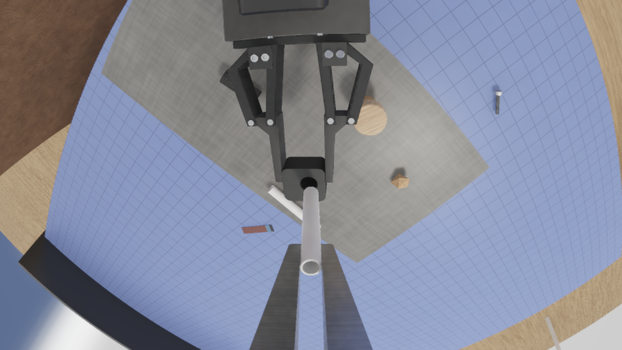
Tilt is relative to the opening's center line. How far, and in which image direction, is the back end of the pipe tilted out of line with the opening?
4° to the right
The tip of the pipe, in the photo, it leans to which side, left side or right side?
left
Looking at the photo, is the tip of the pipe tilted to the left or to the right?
To the left.
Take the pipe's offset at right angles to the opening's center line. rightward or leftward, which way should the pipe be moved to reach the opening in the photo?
leftward
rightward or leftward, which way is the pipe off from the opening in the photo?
rightward
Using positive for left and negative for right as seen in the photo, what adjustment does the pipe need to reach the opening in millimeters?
+3 mm
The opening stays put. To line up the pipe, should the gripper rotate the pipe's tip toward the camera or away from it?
Rotate the tip 11° toward the camera.
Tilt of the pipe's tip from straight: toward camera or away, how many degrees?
Away, 11°
